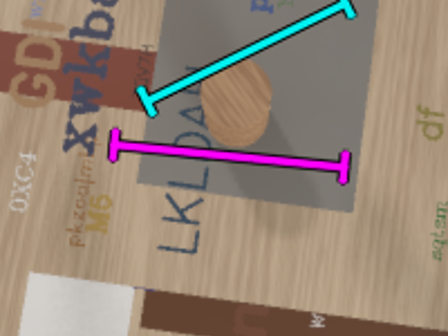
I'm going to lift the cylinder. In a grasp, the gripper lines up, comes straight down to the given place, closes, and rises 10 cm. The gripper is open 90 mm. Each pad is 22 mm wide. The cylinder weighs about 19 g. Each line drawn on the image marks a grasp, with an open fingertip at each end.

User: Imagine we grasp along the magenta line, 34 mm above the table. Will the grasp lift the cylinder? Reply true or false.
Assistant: false
